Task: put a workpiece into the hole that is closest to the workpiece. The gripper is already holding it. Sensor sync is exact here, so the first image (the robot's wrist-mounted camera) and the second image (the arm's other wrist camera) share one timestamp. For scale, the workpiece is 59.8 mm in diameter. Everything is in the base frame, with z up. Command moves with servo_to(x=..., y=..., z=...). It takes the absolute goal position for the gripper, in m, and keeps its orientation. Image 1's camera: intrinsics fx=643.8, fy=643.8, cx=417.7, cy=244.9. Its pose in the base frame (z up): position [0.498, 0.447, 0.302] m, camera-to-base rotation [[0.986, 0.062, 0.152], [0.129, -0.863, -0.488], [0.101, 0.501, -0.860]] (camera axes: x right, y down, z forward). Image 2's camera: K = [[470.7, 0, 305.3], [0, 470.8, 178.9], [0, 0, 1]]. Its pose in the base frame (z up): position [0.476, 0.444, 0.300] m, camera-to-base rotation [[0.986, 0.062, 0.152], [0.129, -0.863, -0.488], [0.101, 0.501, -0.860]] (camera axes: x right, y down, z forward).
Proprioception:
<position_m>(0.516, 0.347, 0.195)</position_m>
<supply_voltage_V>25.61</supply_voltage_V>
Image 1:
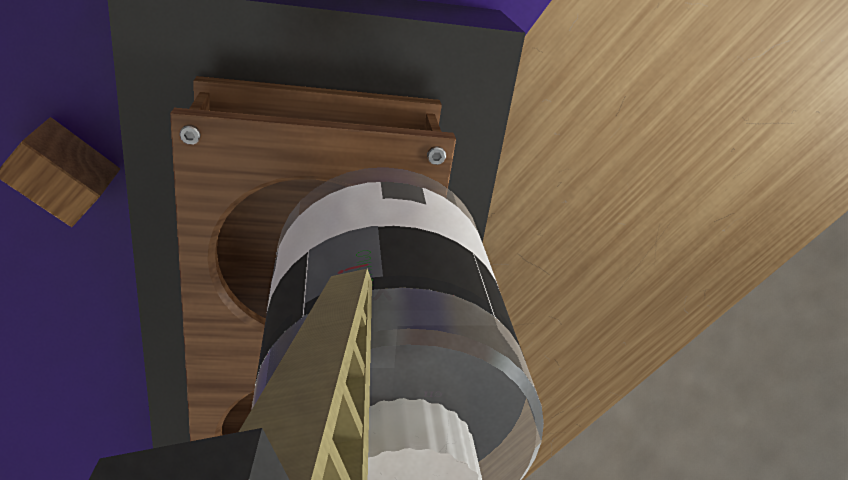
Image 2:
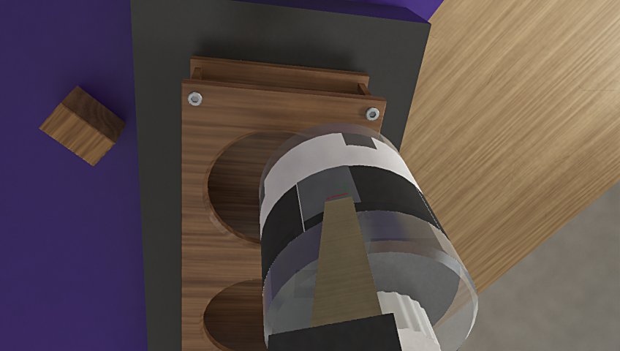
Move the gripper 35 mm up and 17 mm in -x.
servo_to(x=0.499, y=0.347, z=0.230)

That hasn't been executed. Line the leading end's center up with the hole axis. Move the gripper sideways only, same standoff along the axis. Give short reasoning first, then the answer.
Now at (0.516, 0.347, 0.195)
Move by (-0.021, -0.017, 0.000)
x: 0.516 - 0.021 = 0.495
y: 0.347 - 0.017 = 0.330
z: 0.195 + 0.000 = 0.195
Answer: servo_to(x=0.495, y=0.330, z=0.195)
